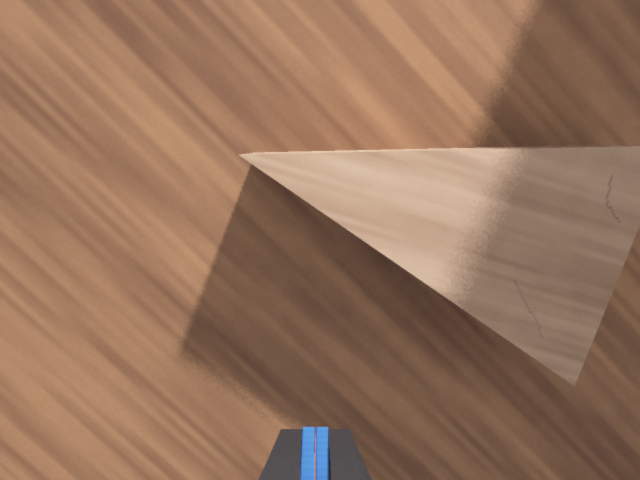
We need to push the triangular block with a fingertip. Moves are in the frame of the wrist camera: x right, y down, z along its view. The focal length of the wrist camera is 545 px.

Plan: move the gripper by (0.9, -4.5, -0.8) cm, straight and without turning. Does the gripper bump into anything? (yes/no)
yes
